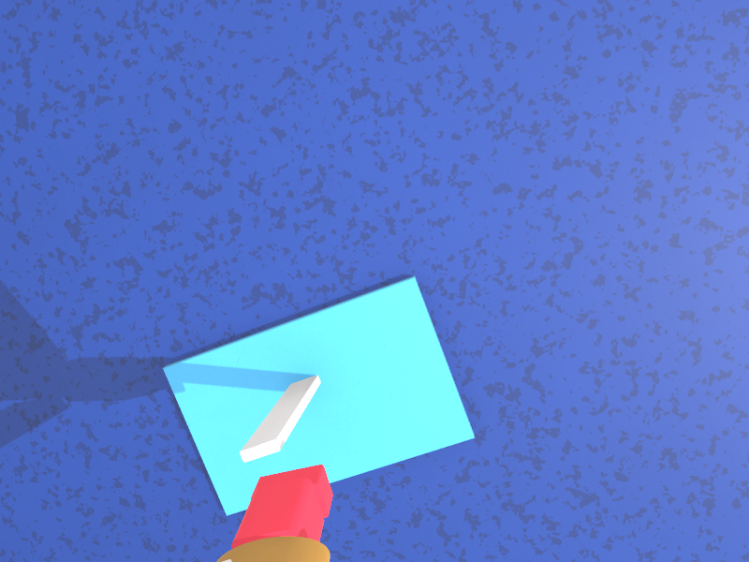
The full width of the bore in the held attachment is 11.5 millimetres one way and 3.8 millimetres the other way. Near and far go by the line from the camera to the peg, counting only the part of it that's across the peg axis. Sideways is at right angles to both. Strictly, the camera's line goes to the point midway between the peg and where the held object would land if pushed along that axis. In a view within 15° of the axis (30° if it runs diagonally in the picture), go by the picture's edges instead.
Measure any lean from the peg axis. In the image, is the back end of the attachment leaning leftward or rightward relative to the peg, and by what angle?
Rightward, 5°

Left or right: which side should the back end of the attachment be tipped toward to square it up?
Left

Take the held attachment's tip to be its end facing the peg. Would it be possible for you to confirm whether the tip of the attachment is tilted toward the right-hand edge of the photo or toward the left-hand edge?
It is tilted toward the left-hand edge.

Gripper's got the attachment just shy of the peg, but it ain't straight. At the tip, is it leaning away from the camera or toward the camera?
Toward

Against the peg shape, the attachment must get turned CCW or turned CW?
CCW

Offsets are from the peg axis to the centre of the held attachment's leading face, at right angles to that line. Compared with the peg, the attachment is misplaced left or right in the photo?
Right

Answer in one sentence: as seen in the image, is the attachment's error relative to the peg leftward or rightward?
Its error is rightward.

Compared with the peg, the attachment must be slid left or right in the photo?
Left
